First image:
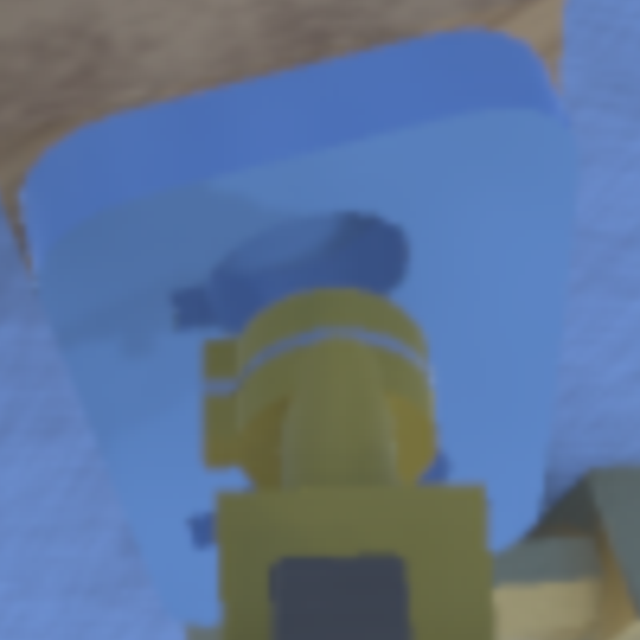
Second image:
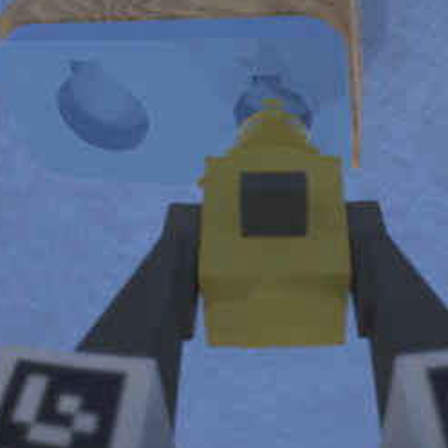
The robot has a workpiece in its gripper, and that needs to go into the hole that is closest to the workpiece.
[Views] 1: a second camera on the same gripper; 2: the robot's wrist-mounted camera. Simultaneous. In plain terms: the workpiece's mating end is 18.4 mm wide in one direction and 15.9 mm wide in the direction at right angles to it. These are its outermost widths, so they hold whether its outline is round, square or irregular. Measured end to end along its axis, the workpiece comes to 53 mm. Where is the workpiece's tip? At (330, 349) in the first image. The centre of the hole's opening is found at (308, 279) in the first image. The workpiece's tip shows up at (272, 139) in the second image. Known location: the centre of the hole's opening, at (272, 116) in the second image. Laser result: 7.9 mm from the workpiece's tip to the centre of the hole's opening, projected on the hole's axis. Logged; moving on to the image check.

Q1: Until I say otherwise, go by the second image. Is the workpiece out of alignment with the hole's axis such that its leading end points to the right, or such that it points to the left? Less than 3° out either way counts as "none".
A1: Left
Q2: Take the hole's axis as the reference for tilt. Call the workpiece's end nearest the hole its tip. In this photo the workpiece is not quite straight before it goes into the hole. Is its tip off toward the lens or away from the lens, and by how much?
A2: Away from the lens, 14°
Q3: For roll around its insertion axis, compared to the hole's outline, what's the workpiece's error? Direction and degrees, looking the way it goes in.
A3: Clockwise 6°
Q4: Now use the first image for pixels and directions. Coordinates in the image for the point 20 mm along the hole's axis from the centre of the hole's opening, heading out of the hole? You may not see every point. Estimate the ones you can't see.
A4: (370, 485)
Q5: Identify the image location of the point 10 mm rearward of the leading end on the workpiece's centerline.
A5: (337, 447)
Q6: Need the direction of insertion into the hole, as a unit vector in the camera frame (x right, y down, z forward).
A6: [-0.19, -0.81, 0.55]
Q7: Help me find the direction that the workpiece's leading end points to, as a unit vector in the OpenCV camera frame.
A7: [0.03, -0.74, 0.67]
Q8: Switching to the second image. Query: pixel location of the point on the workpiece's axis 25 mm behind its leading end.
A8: (273, 205)
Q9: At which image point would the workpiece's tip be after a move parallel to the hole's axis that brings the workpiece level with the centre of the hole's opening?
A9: (278, 116)
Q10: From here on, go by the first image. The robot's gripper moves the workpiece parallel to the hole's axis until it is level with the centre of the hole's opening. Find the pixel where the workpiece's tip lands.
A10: (306, 271)
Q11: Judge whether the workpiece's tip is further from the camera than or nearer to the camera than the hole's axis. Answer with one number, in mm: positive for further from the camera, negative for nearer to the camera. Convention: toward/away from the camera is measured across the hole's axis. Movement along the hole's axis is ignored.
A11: -1
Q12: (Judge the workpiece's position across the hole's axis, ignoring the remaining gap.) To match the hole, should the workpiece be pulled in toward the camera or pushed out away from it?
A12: Pushed out
